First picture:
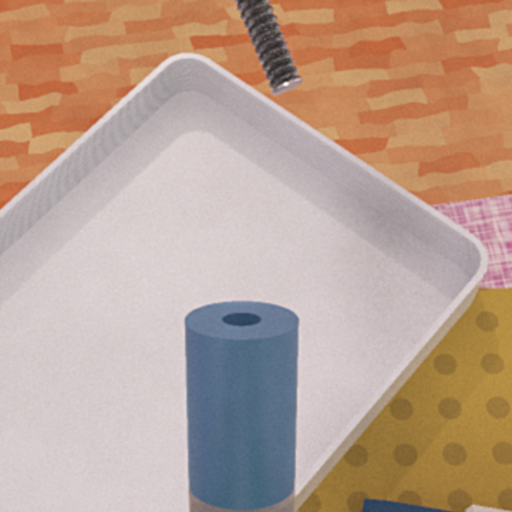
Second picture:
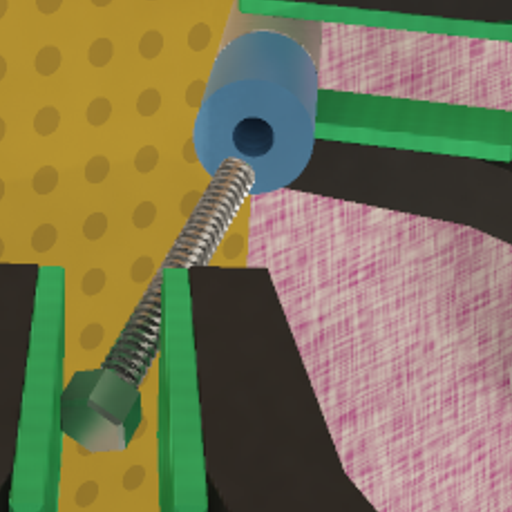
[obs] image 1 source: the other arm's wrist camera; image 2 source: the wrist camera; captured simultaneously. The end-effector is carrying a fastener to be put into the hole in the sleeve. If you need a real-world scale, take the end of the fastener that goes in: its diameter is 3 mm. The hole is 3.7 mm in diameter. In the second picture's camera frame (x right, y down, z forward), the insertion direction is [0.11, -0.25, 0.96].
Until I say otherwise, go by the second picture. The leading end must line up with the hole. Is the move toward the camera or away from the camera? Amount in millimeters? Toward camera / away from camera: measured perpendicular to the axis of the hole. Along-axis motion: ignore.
away, 3.9 mm

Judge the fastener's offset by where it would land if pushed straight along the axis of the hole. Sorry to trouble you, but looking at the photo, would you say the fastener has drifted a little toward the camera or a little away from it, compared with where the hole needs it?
toward

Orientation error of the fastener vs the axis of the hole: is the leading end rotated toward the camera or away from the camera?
toward

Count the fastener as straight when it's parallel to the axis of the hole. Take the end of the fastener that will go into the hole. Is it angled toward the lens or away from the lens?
Toward the lens

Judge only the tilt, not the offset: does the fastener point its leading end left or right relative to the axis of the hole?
right

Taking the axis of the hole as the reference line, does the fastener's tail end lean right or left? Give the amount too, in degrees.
left, 13.2 degrees

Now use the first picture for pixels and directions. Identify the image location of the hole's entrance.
x=241, y=319

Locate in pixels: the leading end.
x=287, y=88

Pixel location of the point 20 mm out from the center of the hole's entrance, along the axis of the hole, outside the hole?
x=241, y=99

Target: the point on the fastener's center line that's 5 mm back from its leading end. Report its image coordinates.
x=265, y=33

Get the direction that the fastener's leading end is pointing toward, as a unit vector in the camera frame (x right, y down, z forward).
[0.39, 0.92, 0.09]

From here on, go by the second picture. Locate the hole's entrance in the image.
x=253, y=137

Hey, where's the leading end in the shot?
x=238, y=171

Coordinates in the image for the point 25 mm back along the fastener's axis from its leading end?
x=98, y=413

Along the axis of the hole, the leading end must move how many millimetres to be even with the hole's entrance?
20.9 mm

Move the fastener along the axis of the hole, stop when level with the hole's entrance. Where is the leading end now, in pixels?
x=254, y=94

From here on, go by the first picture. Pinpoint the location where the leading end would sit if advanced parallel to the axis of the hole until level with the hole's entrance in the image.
x=283, y=318
